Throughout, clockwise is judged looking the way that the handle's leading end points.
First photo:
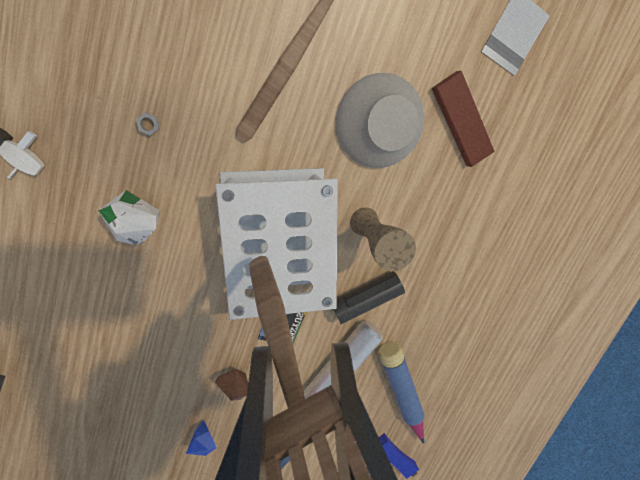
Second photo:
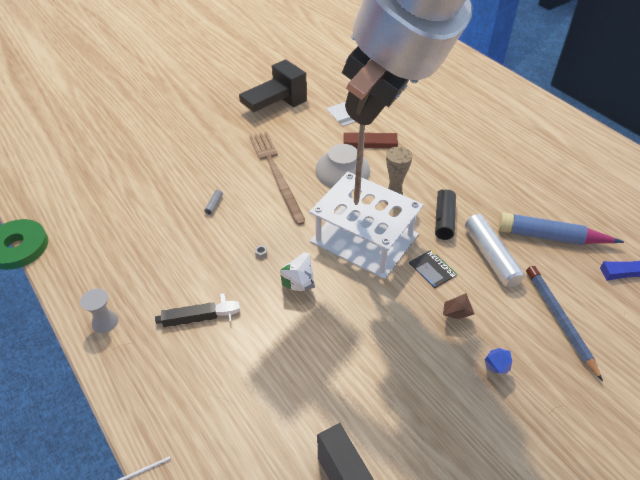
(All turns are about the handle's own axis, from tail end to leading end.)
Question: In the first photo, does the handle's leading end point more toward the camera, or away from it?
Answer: away
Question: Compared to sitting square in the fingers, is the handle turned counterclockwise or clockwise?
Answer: counterclockwise
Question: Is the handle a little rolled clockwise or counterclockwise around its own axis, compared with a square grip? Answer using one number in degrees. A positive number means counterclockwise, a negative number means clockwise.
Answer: 23
